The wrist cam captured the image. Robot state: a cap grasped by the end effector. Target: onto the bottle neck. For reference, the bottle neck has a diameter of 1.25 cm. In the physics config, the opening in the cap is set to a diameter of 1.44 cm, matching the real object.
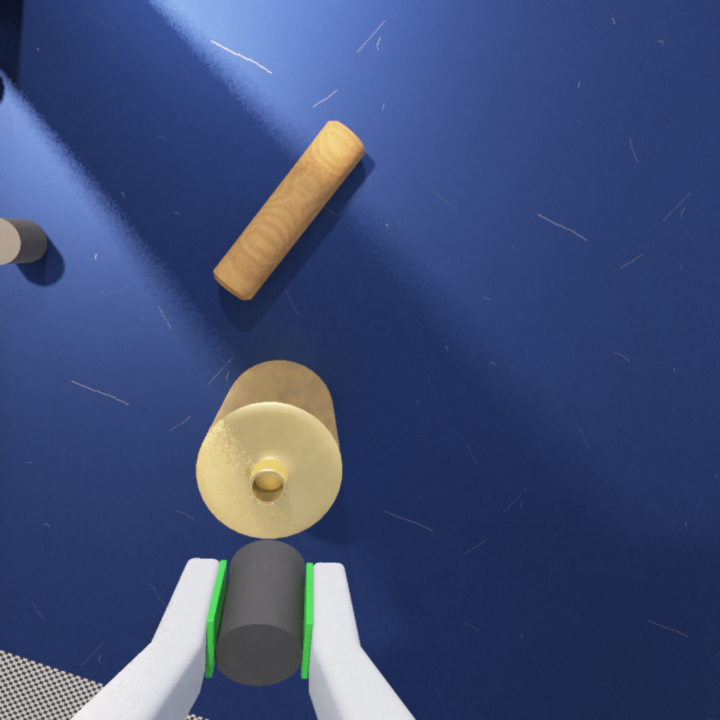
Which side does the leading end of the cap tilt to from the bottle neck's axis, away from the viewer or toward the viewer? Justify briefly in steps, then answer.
If it were straight, the cap would be seen about 31° from end-on
It's seen about 44° from end-on
Its back end leans 44 - 31 = 13° away from the viewer, so its leading end points toward the viewer
Answer: Toward
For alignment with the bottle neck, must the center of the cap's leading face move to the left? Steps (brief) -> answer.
Leading end at (268, 568), bottle neck at (267, 487)
Gap along the axis ≈ 52.0 mm
Pushed straight on, it lands at (278, 483)
Its miss has a component of 10.0 px to the right
Scale that way ≈ 3.05 px/mm
Offset = 10.0 / 3.05 = 3.3 mm
Answer: Yes
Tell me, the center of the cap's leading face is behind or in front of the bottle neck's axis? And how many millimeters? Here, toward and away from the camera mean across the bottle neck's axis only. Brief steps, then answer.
Leading end at (268, 568), bottle neck at (267, 487)
Gap along the axis ≈ 52.0 mm
Pushed straight on, it lands at (278, 483)
Its miss has a component of 5.4 px toward the viewer
Scale that way ≈ 2.85 px/mm
Offset = 5.4 / 2.85 = 1.9 mm
Answer: In front, 1.9 mm
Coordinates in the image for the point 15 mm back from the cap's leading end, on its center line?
(262, 617)
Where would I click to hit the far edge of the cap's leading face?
(263, 595)
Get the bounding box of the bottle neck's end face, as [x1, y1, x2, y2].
[248, 469, 286, 504]
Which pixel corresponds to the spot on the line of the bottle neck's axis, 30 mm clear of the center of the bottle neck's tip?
(260, 530)
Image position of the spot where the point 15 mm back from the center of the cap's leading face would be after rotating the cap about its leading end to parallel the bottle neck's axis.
(263, 605)
